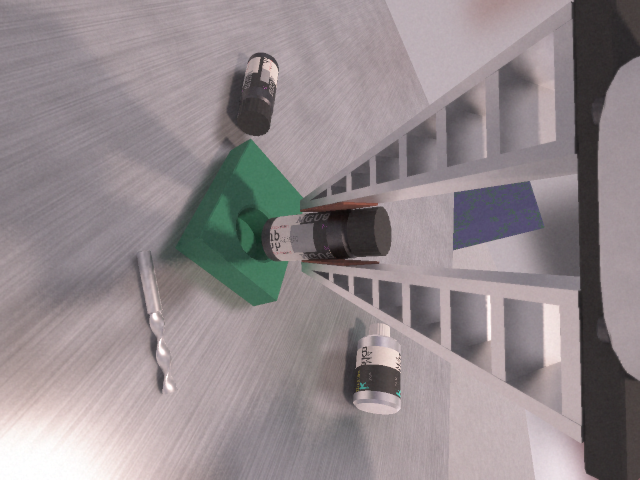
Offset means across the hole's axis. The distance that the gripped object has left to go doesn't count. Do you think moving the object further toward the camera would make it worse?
Yes
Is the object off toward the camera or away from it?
toward
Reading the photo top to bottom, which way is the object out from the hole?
Toward the bottom
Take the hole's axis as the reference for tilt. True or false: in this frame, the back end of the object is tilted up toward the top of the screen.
False
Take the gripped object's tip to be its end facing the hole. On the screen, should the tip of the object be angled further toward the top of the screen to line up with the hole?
No
